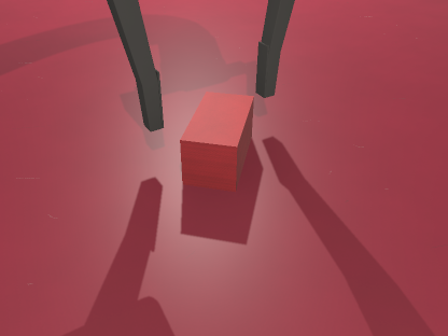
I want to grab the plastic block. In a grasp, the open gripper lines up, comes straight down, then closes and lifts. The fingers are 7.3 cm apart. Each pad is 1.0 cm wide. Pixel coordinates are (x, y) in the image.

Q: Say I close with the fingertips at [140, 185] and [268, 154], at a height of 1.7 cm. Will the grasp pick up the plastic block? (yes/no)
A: no
